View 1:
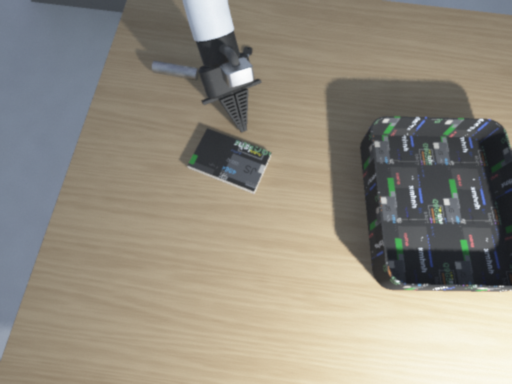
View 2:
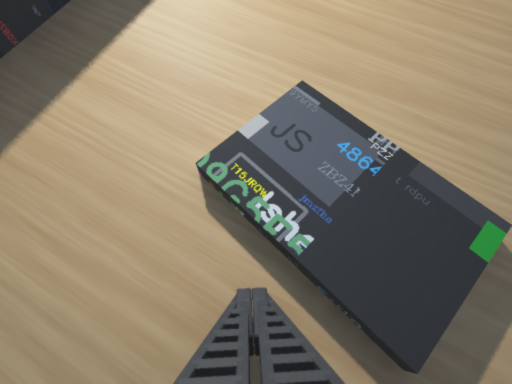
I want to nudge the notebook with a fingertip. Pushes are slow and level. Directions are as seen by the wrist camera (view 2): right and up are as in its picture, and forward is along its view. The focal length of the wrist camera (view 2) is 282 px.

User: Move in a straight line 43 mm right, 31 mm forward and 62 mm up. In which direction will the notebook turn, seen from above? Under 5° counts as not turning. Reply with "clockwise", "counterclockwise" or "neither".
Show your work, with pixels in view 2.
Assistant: The push goes from [251, 295] to [333, 159].
In view 2, it goes mostly up.
The center of mass is at [343, 197].
The push's line passes left of the center of mass.
Pushing up, left of the center of mass, turns it clockwise.
Answer: clockwise
